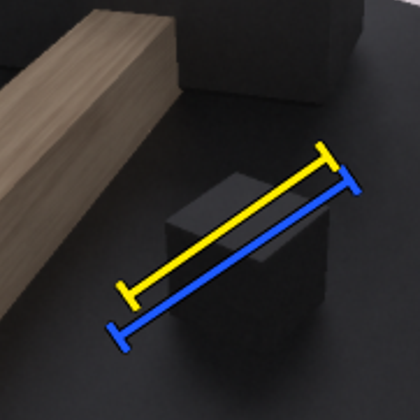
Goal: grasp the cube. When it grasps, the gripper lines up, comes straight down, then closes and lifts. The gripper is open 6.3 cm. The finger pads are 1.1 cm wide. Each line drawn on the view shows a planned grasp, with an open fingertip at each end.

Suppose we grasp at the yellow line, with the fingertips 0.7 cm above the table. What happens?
It slips out as the fingers close.
